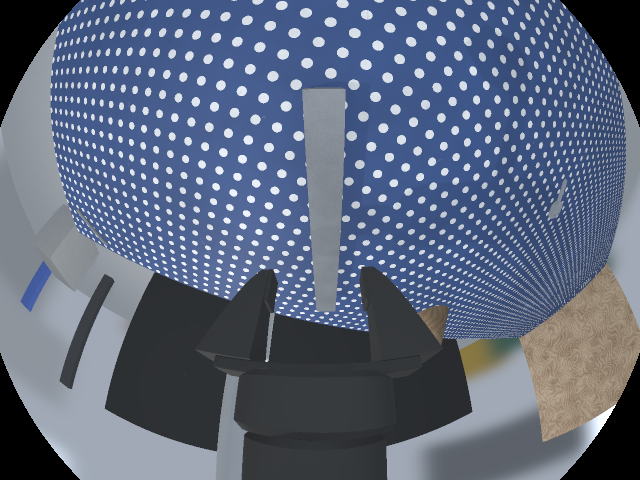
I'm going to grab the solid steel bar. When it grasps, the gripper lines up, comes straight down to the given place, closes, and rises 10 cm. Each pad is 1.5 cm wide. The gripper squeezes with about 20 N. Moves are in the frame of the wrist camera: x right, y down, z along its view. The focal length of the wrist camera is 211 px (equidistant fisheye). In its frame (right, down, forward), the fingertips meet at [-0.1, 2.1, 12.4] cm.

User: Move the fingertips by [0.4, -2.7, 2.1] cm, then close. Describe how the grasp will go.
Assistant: It's held firmly, and lifts cleanly.

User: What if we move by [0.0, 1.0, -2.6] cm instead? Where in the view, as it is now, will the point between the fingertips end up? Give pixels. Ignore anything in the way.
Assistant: [317, 303]

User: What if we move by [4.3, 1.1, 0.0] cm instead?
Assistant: [386, 292]
